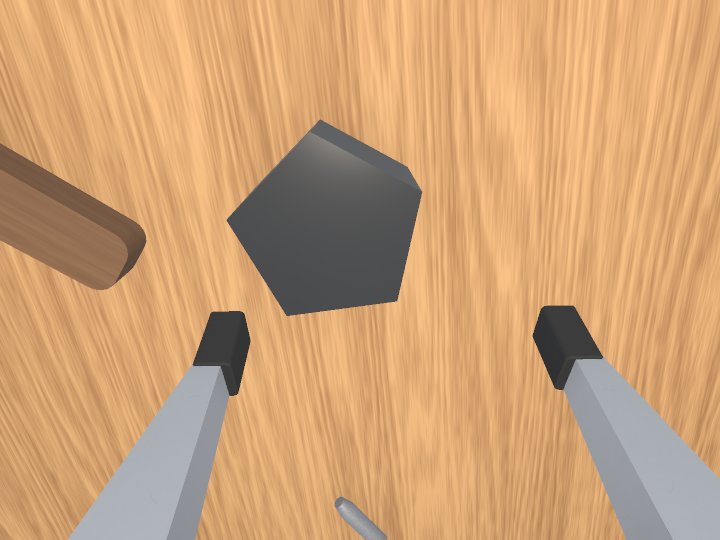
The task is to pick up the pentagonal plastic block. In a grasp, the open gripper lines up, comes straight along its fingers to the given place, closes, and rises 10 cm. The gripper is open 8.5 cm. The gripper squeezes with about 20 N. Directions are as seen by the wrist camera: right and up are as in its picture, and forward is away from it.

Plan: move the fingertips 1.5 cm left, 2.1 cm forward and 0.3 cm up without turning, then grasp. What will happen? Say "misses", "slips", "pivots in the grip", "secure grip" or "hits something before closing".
slips

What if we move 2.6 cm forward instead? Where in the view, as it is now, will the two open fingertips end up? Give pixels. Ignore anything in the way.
[266, 317] and [507, 313]
